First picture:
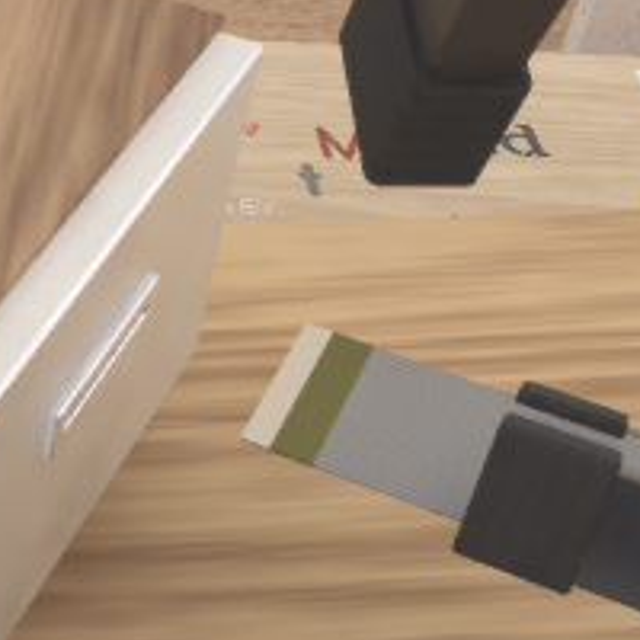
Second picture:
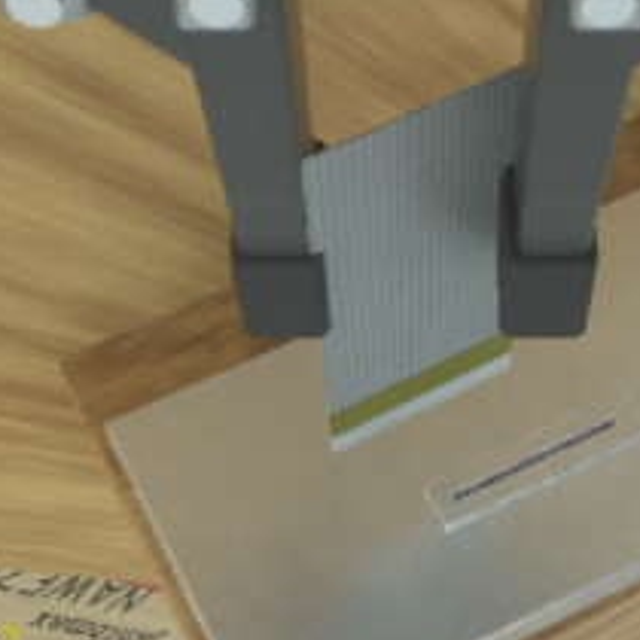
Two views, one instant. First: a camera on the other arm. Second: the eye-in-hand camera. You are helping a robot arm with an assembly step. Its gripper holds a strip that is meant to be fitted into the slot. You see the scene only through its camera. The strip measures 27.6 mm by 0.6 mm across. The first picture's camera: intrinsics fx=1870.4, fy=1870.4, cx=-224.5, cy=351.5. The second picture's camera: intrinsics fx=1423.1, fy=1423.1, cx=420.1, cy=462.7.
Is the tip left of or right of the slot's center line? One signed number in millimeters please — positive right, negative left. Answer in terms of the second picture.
-17.0
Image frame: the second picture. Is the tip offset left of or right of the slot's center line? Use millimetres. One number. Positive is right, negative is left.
-17.0
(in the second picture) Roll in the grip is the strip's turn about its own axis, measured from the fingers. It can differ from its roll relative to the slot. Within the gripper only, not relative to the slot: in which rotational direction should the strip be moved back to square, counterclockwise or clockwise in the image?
Clockwise
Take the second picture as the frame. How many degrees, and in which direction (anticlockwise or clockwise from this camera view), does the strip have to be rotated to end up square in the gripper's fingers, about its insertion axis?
29.6°, clockwise
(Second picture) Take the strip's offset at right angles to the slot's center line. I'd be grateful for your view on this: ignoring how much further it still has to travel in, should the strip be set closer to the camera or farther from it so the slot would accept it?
farther
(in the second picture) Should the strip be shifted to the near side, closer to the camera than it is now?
No
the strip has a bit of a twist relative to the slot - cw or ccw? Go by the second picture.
ccw
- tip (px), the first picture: [274, 379]
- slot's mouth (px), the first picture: [108, 365]
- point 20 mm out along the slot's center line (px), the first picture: [249, 417]
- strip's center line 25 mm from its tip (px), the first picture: [453, 444]
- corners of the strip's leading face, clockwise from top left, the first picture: [305, 324], [304, 327], [241, 437], [241, 434]
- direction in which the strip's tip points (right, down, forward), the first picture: [-0.86, -0.34, 0.37]
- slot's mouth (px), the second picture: [536, 457]
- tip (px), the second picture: [422, 408]
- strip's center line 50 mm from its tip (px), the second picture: [422, 170]
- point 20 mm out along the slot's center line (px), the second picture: [547, 388]
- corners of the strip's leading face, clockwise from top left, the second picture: [336, 448], [503, 366], [505, 369], [338, 451]
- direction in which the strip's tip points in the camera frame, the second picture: [0.00, 0.47, 0.88]
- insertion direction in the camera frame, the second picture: [0.00, 0.47, 0.88]
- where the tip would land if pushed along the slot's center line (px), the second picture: [421, 472]
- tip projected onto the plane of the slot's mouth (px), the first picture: [146, 333]
